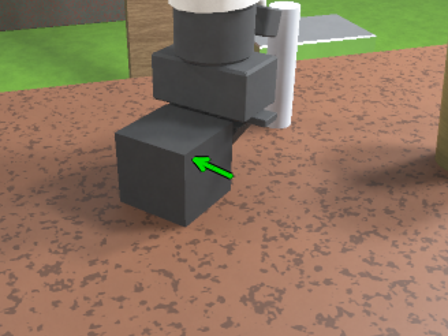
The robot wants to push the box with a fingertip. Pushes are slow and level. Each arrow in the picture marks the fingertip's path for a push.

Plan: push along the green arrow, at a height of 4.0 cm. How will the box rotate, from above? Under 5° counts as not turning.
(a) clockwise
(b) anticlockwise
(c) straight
c
